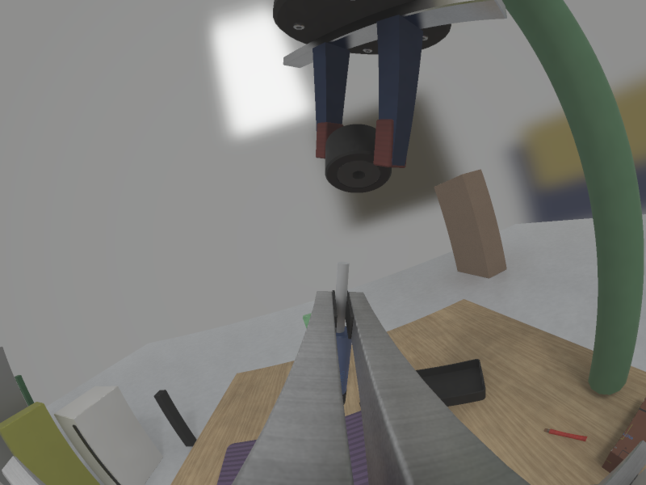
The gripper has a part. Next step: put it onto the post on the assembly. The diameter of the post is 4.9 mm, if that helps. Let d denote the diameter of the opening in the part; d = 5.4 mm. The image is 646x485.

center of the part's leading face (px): (358, 175)
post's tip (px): (343, 262)
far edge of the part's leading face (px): (358, 193)
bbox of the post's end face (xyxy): [337, 261, 349, 264]
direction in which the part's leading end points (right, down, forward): [-0.02, 0.92, -0.40]
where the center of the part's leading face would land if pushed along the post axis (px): (354, 262)
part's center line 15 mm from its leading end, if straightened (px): (359, 139)
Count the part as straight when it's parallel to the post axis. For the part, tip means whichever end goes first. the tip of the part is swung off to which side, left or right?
right
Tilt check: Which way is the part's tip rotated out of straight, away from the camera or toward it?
The tip is rotated 31° toward the camera.
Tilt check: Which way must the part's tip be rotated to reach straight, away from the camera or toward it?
The tip must be rotated 31° away from the camera.
